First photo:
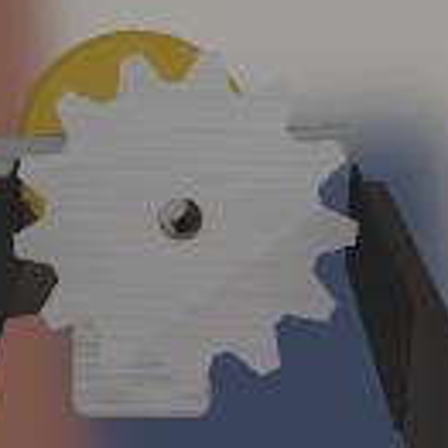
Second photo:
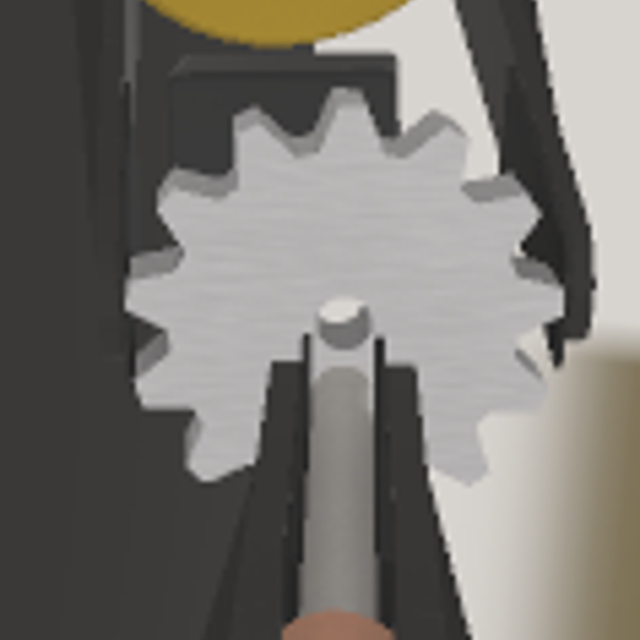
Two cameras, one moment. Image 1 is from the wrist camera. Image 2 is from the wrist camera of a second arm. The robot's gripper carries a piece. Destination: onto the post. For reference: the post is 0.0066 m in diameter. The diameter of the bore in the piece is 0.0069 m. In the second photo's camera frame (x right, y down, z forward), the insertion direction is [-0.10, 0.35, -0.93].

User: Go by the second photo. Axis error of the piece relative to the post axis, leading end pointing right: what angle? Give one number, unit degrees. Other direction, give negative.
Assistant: 5
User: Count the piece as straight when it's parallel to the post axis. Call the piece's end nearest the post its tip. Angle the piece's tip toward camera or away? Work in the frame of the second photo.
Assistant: away
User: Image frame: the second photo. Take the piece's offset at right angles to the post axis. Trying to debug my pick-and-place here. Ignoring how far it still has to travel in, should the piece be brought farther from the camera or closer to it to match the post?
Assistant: Closer
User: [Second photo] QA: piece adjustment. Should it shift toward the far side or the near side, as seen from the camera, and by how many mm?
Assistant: Near side, 1.4 mm
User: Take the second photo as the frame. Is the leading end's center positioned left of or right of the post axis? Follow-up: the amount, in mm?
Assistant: Right, 0.1 mm
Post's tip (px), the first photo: [169, 204]
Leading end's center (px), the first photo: [180, 213]
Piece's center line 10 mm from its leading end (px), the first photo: [180, 218]
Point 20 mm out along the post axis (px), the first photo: [179, 219]
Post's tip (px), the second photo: [342, 392]
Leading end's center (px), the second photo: [344, 324]
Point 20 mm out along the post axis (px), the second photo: [343, 322]
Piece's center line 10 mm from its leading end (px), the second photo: [337, 299]
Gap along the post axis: 22.7 mm
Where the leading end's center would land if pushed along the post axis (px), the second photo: [342, 404]
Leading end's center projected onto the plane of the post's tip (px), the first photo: [170, 196]
